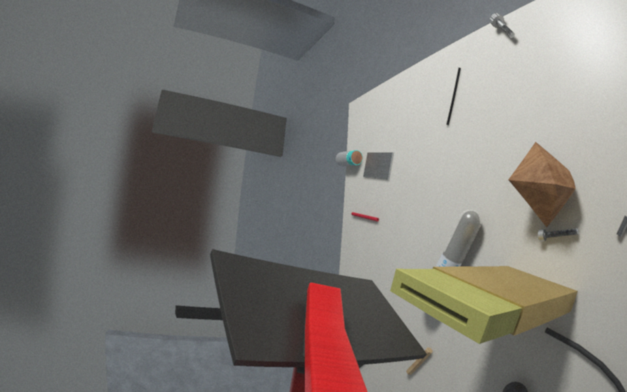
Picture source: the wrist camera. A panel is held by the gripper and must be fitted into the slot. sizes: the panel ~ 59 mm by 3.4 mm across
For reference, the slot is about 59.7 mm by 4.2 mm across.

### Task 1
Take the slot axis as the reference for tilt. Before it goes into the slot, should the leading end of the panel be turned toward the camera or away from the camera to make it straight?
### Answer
toward
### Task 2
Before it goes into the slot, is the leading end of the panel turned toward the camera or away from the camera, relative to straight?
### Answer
away
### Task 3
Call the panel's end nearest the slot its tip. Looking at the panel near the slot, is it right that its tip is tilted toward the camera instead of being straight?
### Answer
No
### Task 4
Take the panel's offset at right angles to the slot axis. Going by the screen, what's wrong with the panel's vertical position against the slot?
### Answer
It's low
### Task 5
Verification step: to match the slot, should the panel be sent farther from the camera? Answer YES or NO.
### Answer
YES
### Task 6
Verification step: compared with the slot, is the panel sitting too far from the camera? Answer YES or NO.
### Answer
NO
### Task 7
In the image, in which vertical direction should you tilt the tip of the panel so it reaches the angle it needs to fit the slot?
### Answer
Up
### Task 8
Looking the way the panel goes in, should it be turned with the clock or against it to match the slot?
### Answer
Against it
